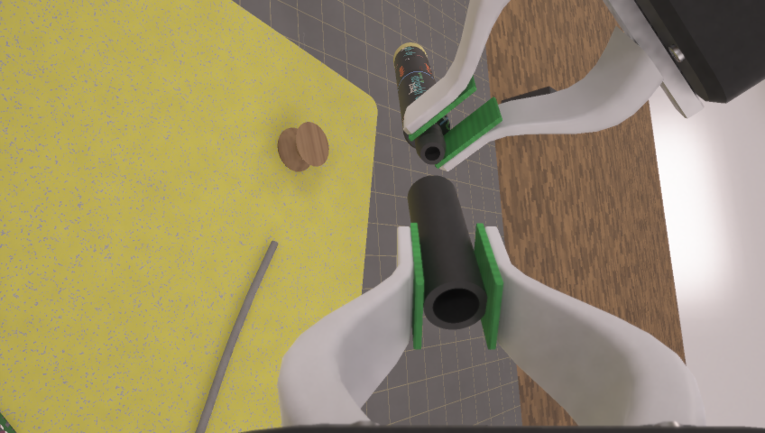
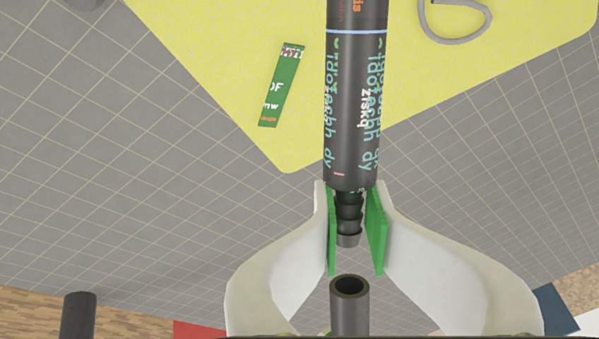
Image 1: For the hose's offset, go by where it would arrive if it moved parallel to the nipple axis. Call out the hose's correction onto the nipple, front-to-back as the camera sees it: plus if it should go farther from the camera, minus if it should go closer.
-4.0 mm
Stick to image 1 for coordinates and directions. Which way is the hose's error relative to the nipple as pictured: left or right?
Left
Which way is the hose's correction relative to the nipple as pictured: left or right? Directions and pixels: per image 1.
Right
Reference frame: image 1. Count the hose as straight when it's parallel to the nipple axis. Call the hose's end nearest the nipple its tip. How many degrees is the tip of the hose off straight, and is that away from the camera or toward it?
4°, toward the camera
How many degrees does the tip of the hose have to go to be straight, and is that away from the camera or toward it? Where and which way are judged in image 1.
4°, away from the camera
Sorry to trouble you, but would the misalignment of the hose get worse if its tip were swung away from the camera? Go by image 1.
No
